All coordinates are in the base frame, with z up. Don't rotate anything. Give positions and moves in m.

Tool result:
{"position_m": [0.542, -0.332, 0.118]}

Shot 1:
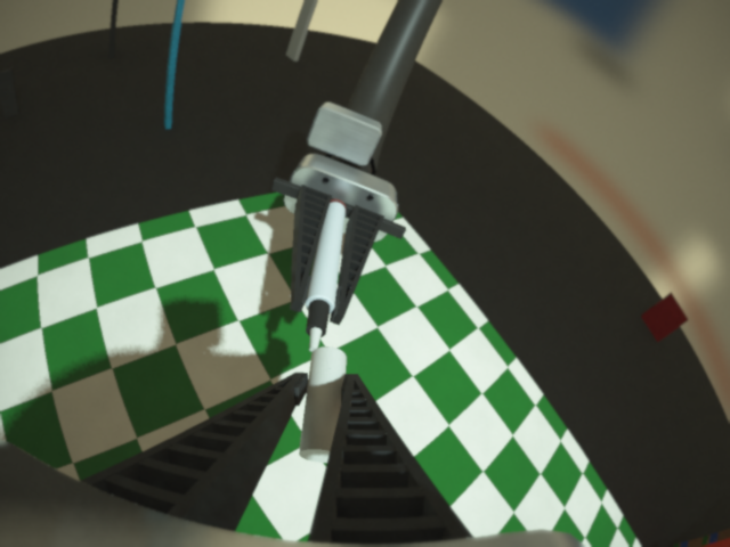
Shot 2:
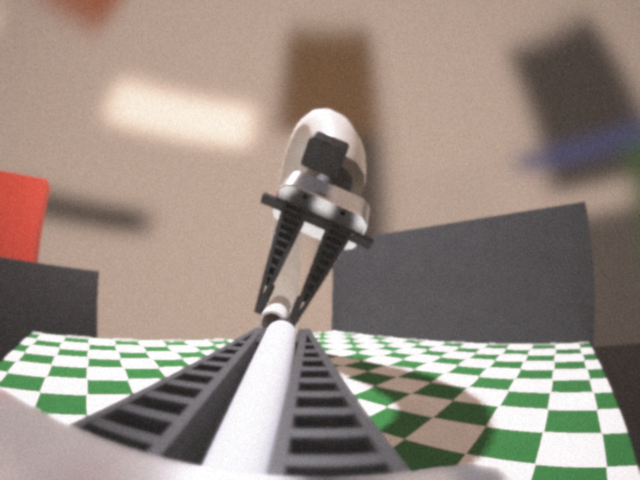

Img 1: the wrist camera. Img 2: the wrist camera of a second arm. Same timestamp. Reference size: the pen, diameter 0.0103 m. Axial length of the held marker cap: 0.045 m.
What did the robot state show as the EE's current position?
[0.542, -0.332, 0.118]
